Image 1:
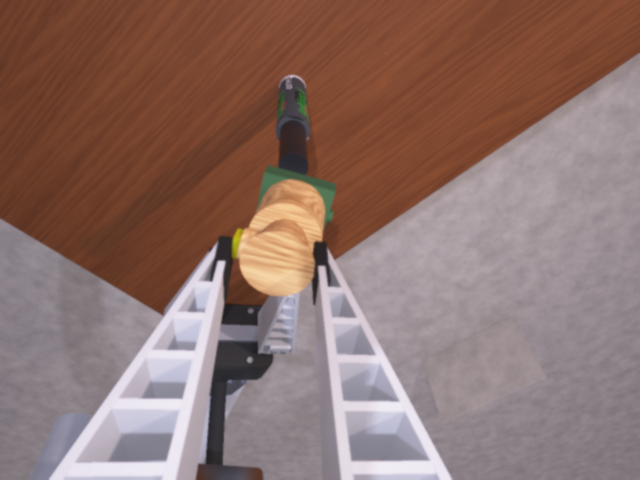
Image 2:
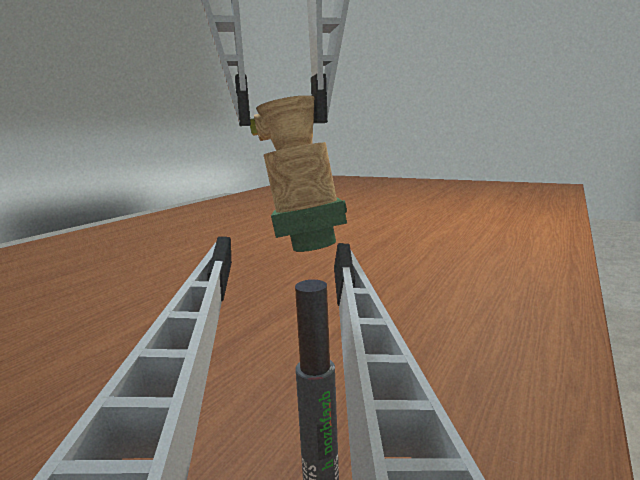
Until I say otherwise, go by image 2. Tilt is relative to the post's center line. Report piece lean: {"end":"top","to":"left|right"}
{"end":"top","to":"left"}
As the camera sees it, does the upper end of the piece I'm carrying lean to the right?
No
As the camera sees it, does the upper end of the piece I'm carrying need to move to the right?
Yes
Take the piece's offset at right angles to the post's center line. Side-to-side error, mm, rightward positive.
3 mm
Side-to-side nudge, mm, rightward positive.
-3 mm
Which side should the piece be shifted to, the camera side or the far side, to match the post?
The far side, 4 mm.
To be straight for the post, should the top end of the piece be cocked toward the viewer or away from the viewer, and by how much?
Toward the viewer, 6°
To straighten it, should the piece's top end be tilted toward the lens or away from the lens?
Toward the lens, 6 degrees.
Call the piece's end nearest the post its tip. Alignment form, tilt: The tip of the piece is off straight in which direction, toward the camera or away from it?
The tip is off straight by 6° toward the camera.
